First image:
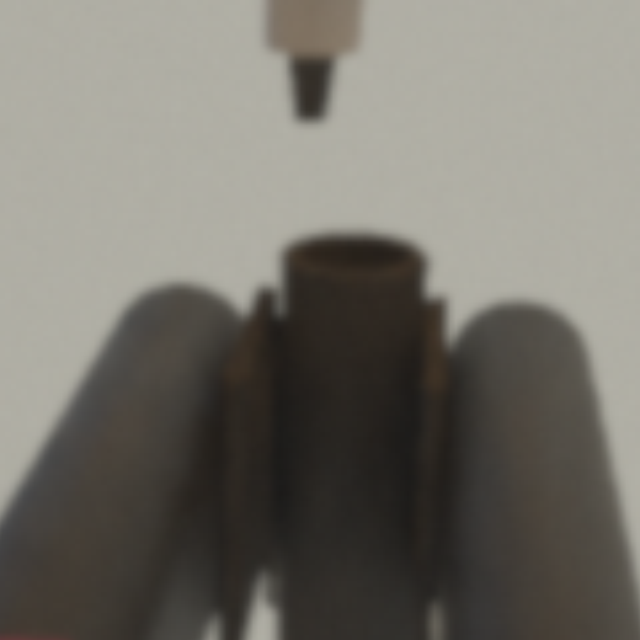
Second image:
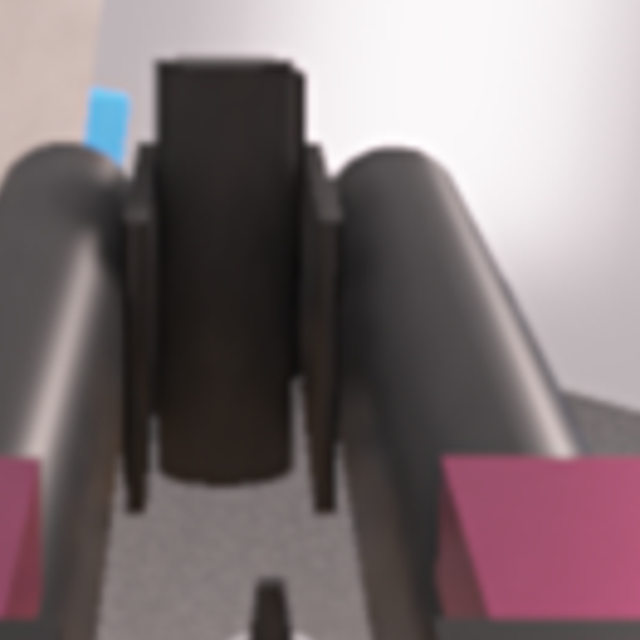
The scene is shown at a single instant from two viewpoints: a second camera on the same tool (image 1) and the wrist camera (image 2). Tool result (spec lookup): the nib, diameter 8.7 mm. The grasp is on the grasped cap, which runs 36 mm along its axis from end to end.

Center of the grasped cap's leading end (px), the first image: (354, 252)
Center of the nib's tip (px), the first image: (310, 118)
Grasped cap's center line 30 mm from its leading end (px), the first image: (346, 583)
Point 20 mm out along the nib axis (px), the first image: (305, 349)
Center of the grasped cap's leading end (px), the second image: (225, 470)
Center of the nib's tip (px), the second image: (270, 580)
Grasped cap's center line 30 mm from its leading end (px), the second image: (224, 130)
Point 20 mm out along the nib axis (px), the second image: (270, 361)
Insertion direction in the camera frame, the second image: [0.00, 0.99, 0.13]
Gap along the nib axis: 10.7 mm
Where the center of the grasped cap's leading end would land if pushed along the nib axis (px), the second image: (226, 587)
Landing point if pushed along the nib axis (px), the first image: (358, 126)
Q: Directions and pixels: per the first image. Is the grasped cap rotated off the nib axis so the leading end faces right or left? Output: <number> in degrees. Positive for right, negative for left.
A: 0
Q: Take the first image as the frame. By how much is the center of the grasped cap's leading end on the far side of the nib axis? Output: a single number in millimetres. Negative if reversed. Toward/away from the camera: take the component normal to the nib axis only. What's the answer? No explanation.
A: -2.1
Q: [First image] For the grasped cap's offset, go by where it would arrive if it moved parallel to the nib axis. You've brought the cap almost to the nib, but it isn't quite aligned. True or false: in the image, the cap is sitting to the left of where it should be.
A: False
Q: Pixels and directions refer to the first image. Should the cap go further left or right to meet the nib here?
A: left
